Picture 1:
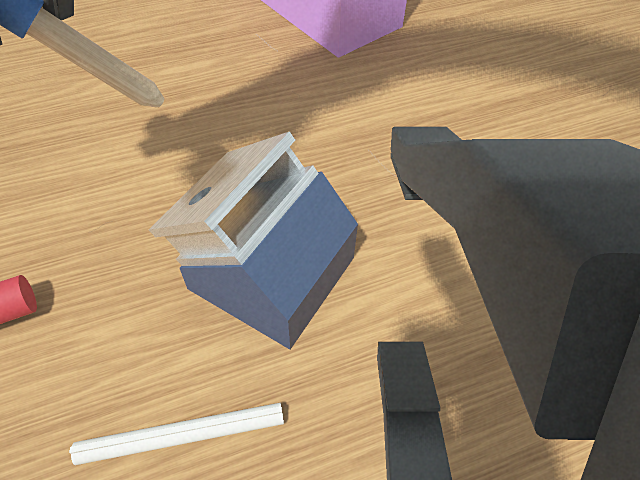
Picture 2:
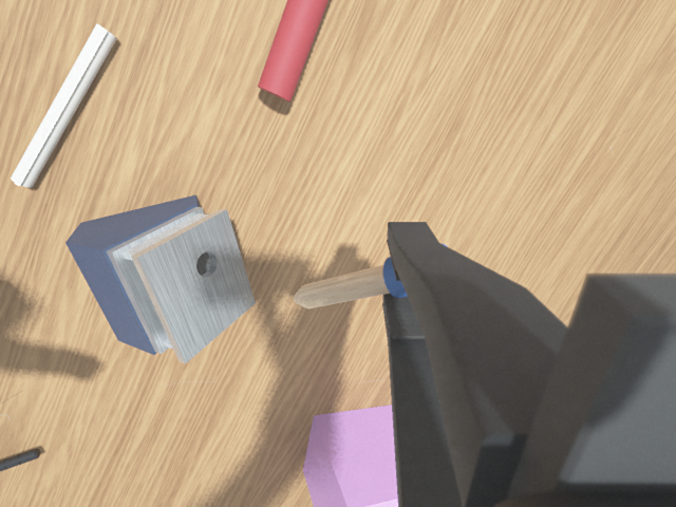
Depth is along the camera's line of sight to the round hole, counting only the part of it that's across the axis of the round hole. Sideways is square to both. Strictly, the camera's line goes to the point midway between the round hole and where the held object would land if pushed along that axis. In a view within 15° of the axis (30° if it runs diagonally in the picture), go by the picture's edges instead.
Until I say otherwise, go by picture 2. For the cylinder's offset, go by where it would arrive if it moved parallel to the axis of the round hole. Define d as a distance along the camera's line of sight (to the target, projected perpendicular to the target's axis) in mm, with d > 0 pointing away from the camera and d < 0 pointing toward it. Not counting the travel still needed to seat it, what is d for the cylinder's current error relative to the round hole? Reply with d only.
25.9
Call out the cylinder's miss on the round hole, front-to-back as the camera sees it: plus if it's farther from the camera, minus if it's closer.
+25.9 mm
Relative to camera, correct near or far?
Near
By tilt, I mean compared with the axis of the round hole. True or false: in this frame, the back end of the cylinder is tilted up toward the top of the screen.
True
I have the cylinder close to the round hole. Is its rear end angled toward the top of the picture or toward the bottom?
Top
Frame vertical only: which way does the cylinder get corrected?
Toward the top
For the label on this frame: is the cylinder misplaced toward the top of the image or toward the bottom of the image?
Bottom
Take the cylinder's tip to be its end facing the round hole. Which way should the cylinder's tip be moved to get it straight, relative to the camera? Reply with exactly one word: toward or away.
toward
